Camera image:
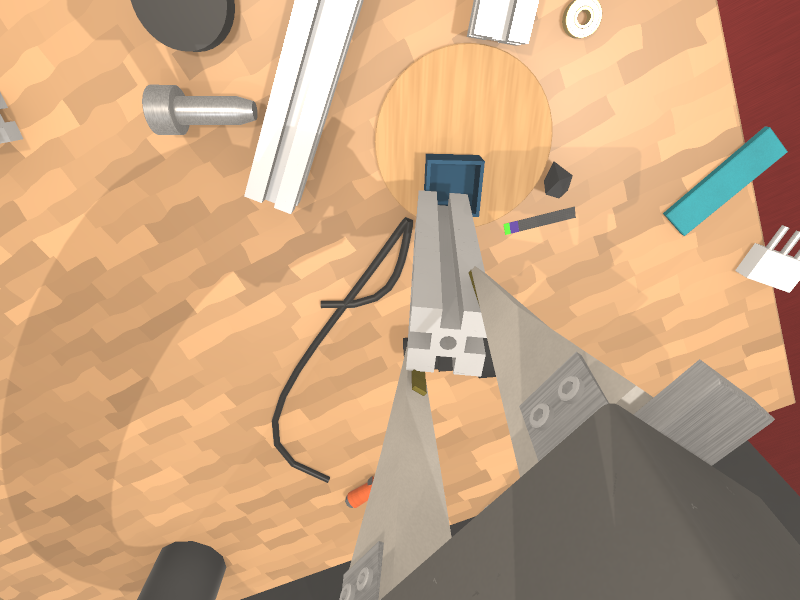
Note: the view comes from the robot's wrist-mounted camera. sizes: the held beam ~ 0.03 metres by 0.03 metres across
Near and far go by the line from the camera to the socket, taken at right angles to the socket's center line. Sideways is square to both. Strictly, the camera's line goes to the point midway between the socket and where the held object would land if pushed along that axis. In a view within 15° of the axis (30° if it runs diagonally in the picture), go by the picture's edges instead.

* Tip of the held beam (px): (440,215)
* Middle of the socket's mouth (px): (454,189)
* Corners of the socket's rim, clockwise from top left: (430,163), (481,164), (476,213), (428,212)
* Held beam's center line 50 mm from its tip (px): (442,249)
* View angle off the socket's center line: 14.9°
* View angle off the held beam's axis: 20.9°

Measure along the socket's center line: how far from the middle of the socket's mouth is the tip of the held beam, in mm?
Hard to tell when looking along the axis: roughly 0 to 15 mm. A side view would settle it.
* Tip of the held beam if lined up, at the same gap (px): (454,190)
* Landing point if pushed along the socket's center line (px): (439,213)
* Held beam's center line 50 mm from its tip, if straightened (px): (447,242)

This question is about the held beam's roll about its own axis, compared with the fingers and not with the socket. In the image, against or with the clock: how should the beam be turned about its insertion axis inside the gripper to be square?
with the clock

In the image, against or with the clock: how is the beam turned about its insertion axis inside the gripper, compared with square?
against the clock

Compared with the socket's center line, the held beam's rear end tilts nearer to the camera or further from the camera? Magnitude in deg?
Further, 2.9°

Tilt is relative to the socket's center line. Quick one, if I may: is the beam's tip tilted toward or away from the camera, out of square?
Toward

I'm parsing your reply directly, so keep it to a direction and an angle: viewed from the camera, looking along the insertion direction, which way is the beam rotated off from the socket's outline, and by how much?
clockwise 2.7°

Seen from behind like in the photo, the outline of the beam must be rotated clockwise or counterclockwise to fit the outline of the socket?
counterclockwise

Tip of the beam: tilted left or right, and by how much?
Right by 4.4°

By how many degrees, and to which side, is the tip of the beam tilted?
4.4° to the right

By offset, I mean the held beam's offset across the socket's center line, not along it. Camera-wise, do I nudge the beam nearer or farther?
nearer

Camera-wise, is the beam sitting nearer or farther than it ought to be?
farther
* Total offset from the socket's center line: 17.6 mm
